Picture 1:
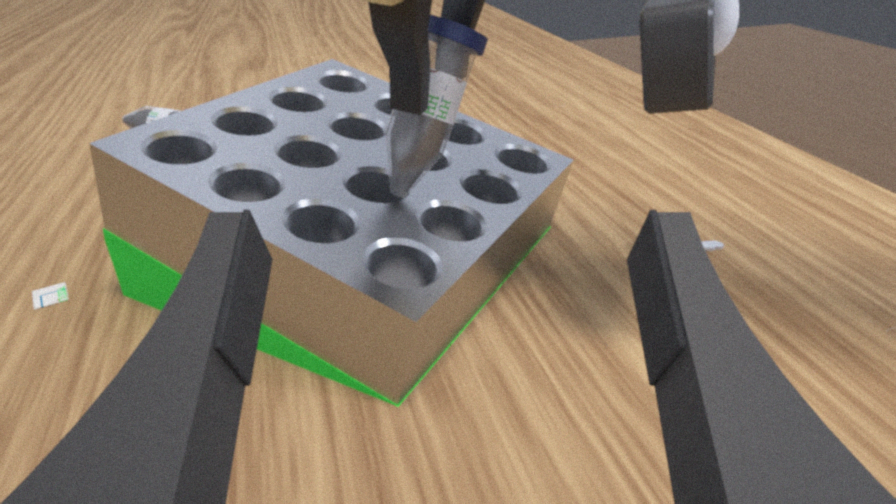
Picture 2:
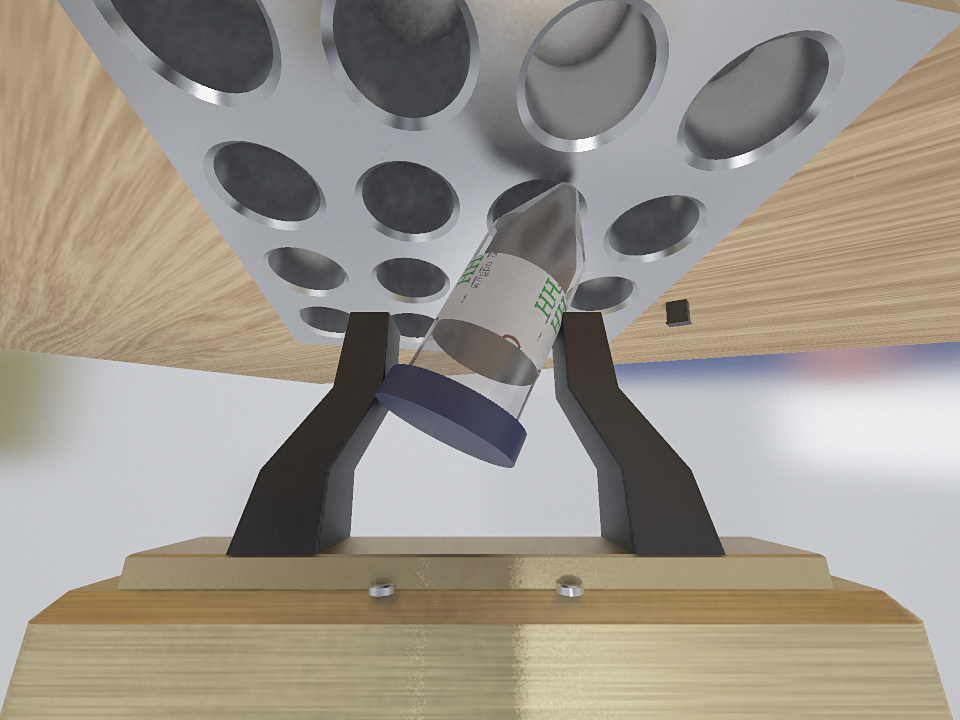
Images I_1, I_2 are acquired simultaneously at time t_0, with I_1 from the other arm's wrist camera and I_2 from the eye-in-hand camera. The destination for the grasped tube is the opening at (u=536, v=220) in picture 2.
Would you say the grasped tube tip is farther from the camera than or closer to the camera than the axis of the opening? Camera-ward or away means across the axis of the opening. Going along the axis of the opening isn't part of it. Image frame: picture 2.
Closer
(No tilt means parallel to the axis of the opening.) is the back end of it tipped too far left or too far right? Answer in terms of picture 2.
left
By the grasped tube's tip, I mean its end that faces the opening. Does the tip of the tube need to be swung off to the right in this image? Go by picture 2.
No.
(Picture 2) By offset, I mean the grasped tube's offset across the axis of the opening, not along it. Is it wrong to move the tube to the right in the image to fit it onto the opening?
Yes
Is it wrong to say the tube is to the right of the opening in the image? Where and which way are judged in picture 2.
No
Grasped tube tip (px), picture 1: (397, 195)
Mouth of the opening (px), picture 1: (377, 183)
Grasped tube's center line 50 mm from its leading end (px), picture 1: (432, 89)
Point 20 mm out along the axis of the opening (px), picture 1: (382, 146)
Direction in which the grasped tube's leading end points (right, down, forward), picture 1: [-0.32, 0.93, 0.20]
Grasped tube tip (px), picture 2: (566, 192)
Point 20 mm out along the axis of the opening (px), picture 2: (540, 270)
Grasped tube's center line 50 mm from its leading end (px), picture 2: (496, 329)
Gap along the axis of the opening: 2.6 mm
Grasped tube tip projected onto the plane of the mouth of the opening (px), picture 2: (565, 186)
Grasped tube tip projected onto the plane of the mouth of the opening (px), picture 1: (397, 200)
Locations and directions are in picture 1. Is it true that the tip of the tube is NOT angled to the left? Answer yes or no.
no
